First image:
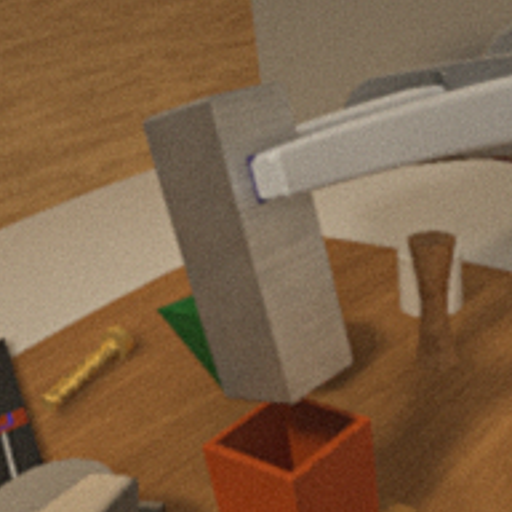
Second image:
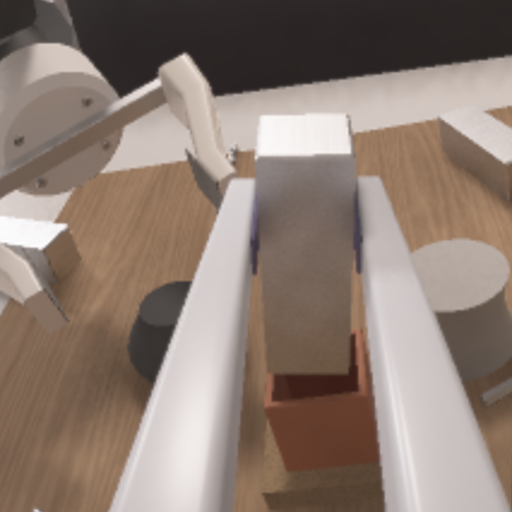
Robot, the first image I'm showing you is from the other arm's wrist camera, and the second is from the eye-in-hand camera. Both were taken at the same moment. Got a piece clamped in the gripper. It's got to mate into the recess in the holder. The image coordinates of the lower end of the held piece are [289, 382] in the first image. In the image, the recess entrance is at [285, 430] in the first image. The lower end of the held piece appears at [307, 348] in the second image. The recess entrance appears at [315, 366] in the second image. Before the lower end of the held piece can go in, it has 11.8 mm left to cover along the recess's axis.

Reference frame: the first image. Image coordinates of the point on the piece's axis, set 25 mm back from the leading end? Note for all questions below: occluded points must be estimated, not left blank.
[263, 287]

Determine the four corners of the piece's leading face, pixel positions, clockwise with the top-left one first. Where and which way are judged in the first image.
[232, 399], [286, 363], [348, 367], [293, 404]

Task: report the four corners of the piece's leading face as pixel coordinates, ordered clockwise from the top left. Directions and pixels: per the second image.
[273, 325], [341, 324], [345, 373], [270, 374]

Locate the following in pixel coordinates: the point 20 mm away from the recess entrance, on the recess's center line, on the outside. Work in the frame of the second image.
[302, 319]

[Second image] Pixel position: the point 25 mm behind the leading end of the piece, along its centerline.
[306, 283]

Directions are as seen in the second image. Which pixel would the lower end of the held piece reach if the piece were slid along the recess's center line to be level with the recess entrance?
[315, 375]

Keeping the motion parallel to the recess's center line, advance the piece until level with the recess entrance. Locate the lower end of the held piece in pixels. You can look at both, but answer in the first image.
[296, 422]

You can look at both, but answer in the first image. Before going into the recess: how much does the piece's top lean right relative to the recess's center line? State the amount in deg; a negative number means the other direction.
-6

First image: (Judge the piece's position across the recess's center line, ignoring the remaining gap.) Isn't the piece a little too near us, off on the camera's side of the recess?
No

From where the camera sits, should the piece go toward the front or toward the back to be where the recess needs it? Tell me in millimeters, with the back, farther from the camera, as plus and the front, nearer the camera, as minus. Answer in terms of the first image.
-3 mm

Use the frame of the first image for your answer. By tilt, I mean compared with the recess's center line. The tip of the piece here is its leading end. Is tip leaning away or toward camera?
toward
